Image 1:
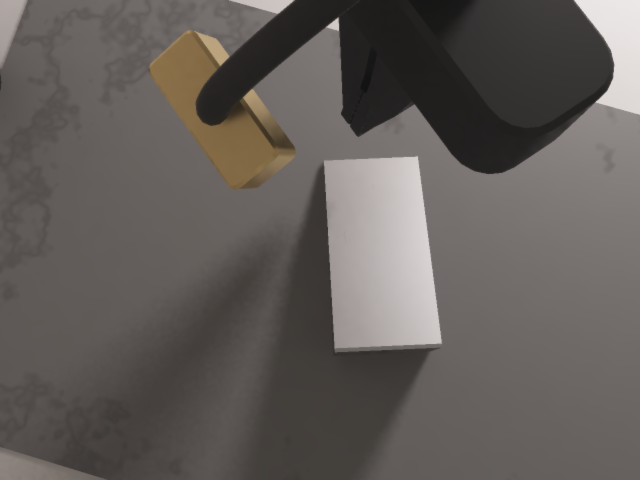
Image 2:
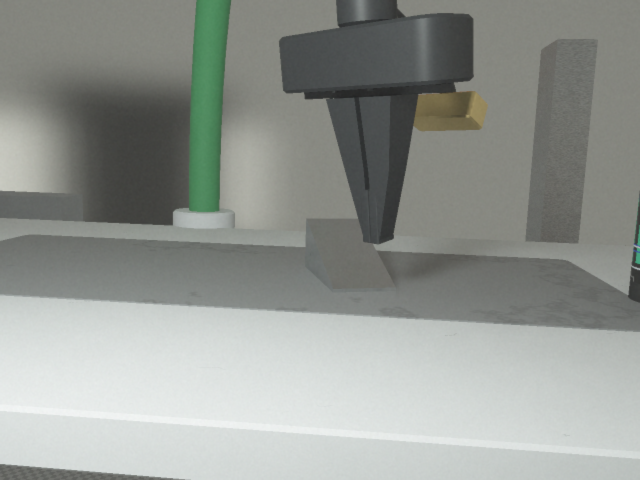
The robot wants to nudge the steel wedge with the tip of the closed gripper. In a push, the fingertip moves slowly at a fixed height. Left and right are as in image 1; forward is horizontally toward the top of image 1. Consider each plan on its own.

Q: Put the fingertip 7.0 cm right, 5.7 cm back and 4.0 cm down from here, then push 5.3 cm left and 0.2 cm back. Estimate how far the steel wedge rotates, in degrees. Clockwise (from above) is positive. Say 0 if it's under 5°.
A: -27

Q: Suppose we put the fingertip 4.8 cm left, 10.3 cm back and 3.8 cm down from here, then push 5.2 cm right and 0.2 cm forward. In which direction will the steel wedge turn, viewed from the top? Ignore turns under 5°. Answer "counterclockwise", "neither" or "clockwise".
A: counterclockwise

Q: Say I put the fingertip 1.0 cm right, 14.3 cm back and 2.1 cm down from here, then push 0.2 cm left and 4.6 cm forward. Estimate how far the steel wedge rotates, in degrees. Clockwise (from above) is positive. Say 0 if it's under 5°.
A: 0
